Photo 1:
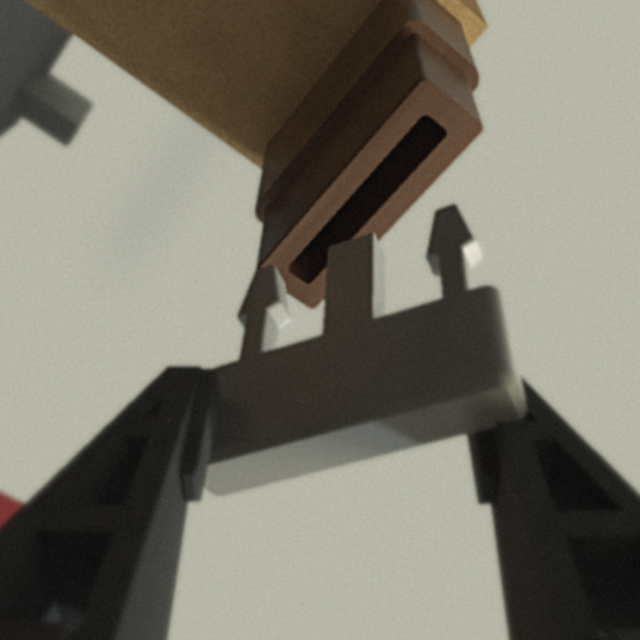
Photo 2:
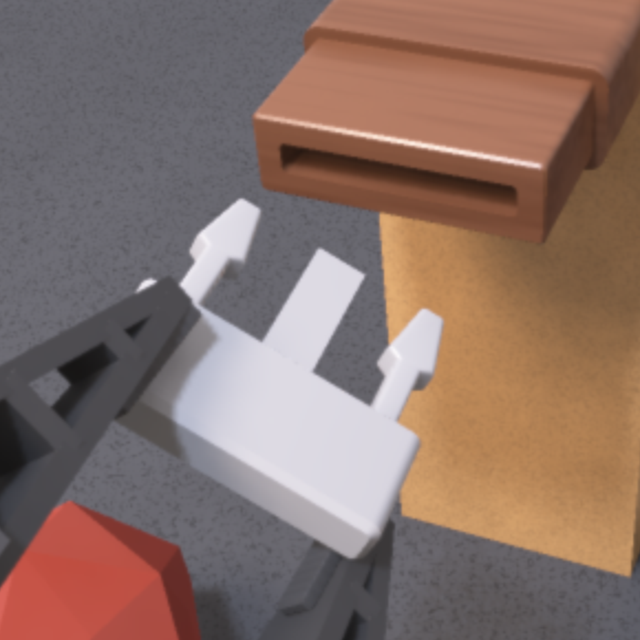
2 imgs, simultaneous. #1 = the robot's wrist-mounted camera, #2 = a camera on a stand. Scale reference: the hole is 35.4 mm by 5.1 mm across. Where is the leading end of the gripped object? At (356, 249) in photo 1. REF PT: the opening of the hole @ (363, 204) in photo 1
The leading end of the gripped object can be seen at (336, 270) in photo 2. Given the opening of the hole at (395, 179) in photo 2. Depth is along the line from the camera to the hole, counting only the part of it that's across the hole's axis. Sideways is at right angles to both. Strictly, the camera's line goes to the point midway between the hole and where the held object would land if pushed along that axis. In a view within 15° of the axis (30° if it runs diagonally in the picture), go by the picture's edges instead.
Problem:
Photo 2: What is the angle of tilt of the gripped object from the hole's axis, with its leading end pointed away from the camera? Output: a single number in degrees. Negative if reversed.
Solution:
4

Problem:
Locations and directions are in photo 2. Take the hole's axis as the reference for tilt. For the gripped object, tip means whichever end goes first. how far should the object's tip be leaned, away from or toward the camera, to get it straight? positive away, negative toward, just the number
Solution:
-4°

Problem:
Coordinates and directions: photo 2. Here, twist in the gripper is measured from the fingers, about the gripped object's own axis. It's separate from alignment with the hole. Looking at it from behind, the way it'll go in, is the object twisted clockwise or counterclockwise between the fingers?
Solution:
counterclockwise

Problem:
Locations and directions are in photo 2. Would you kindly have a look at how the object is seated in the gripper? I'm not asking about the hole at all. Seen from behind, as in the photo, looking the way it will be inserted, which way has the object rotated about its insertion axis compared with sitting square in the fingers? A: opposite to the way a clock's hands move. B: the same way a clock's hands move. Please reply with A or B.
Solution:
A

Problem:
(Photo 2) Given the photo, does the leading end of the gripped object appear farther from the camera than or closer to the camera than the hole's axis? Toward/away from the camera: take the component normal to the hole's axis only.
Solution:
farther

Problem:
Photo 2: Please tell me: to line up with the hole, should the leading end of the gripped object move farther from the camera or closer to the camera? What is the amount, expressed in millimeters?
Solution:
closer, 2 mm

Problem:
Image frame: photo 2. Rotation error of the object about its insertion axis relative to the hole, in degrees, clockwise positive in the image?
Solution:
+29

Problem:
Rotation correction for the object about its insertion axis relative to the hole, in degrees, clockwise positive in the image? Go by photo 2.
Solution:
-29

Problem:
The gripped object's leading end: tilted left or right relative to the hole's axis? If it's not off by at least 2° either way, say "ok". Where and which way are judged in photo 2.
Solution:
left
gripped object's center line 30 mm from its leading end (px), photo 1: (352, 394)
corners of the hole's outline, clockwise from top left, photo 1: (425, 112), (450, 132), (309, 285), (285, 269)
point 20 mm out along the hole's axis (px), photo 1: (365, 268)
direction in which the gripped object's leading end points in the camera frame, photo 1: [0.04, -0.66, 0.75]
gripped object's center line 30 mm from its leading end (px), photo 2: (250, 419)
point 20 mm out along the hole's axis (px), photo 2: (336, 264)
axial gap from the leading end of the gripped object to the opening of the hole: 18 mm
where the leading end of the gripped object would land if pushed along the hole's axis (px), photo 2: (390, 192)
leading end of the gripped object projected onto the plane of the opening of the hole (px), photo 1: (355, 192)

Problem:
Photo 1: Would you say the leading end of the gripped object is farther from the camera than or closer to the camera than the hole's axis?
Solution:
closer

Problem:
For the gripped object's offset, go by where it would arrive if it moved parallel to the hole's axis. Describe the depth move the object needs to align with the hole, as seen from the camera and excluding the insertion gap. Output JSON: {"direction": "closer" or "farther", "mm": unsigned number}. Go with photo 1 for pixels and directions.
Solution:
{"direction": "farther", "mm": 2}
